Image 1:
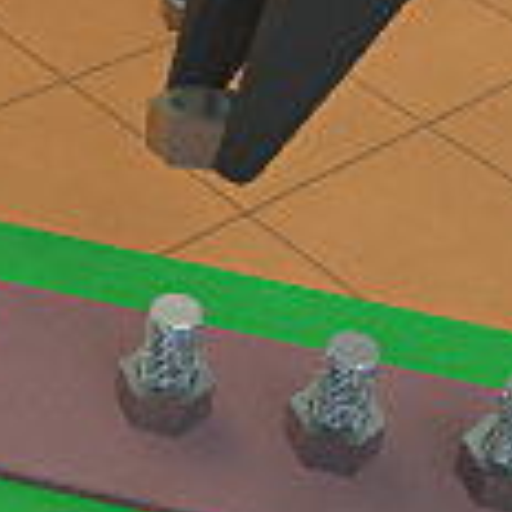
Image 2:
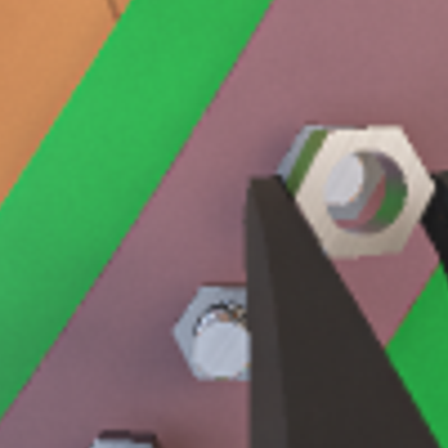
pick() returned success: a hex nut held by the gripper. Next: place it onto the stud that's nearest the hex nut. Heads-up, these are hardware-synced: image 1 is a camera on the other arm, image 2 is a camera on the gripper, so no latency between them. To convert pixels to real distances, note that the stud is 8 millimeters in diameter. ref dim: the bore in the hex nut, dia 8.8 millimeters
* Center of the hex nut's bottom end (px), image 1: (200, 152)
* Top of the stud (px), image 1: (176, 309)
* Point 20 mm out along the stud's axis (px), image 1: (194, 199)
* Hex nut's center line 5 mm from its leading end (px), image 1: (202, 116)
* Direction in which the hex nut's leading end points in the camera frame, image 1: [-0.05, 0.91, 0.42]
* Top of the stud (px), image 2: (334, 176)
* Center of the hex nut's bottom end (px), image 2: (346, 187)
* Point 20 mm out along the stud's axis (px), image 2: (342, 184)
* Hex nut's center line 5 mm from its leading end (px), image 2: (360, 191)
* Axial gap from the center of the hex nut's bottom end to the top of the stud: 28 mm
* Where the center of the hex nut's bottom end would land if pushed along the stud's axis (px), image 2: (335, 175)
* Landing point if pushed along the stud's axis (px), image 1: (176, 309)
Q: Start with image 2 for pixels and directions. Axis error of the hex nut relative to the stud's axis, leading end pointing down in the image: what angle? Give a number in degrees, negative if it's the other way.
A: -2
